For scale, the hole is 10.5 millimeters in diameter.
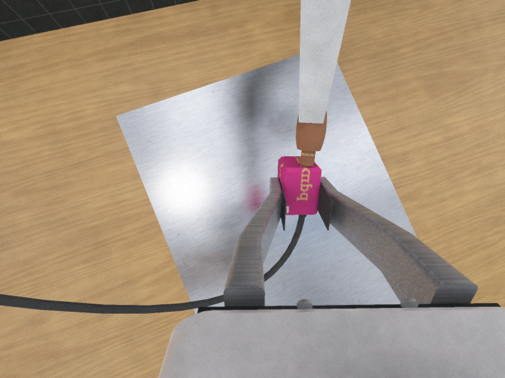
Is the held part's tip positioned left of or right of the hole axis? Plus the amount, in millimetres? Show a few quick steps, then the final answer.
Leading end at (306, 164), hole at (306, 164)
Gap along the axis ≈ 0.6 mm
Pushed straight in, it lands at (306, 165)
Its miss has a component of 0.3 px right
Scale that way ≈ 1.51 px/mm
Offset = 0.3 / 1.51 = 0.2 mm
=> 0.2 mm right
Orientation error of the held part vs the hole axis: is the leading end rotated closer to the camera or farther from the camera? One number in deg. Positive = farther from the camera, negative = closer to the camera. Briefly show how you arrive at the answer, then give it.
If it were straight, the held part would be seen about 73° from end-on
It's seen about 80° from end-on
Its rear end leans 80 - 73 = 7° farther from the camera, so its leading end points closer to the camera
=> -7
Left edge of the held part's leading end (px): (300, 164)
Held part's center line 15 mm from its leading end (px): (309, 142)
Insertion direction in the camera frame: [0.01, 0.92, 0.39]
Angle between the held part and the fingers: 0 degrees
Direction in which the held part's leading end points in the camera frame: [-0.05, 0.96, 0.29]
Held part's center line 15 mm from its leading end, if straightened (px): (308, 142)
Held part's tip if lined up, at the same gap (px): (306, 163)
